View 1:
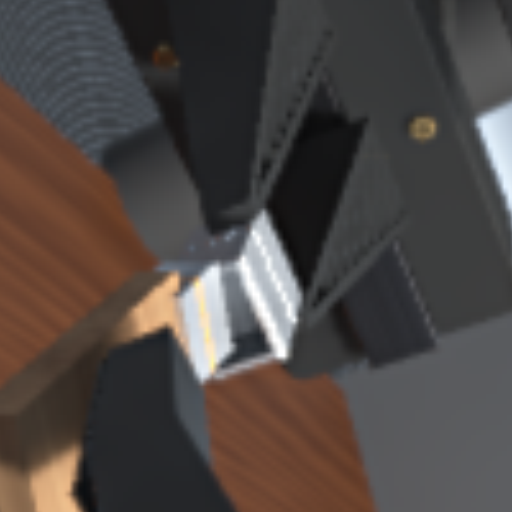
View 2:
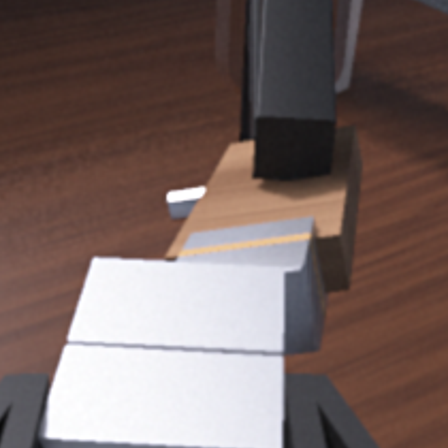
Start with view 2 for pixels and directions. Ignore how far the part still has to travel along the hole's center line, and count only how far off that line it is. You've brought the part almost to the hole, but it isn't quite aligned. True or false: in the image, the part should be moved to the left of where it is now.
True
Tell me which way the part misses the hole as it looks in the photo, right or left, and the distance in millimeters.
Right, 4.8 millimeters
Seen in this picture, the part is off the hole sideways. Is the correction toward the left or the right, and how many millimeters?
Toward the left, 4.8 mm
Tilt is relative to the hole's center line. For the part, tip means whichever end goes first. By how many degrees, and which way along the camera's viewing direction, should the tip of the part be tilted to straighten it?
10° away from the camera
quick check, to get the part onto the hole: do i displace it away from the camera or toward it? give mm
toward the camera, 1.5 mm
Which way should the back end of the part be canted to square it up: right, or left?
It should be canted left.
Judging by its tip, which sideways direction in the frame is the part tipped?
Left
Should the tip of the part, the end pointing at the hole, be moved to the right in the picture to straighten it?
Yes
